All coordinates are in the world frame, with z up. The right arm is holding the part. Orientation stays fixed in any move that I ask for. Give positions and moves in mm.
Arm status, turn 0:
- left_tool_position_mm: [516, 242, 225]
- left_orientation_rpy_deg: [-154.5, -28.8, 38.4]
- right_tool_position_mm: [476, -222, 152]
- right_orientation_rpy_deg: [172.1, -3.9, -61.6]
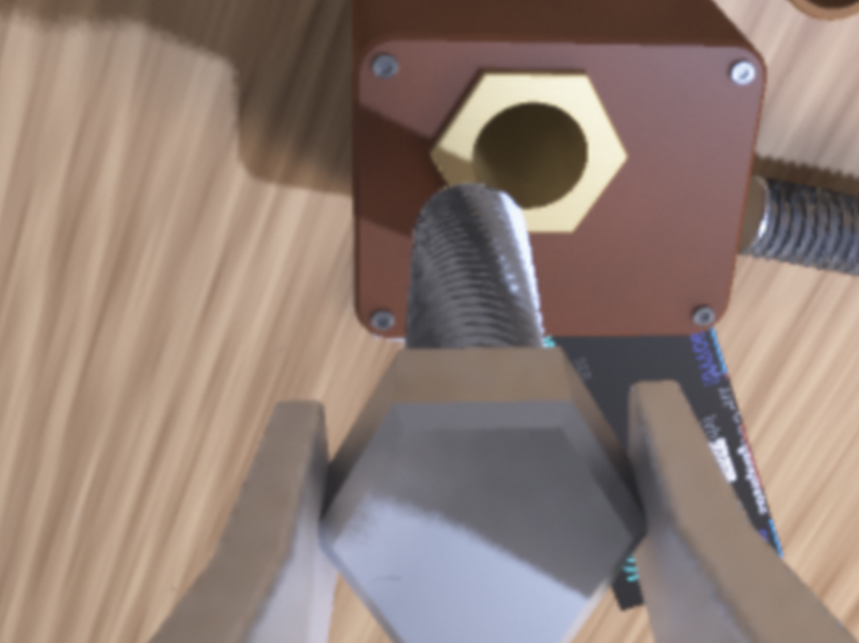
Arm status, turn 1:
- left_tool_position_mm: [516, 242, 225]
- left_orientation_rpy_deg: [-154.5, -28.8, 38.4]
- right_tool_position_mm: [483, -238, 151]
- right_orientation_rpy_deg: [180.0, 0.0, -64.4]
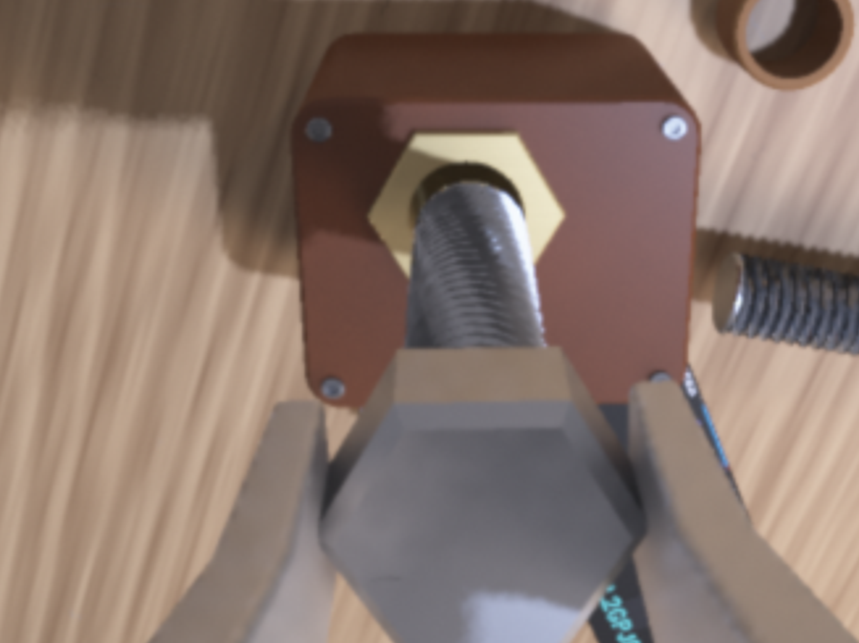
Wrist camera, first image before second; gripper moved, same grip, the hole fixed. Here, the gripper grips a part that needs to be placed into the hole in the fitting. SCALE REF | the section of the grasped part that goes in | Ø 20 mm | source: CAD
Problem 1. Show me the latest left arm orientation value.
[-154.5, -28.8, 38.4]

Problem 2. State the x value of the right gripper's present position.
483
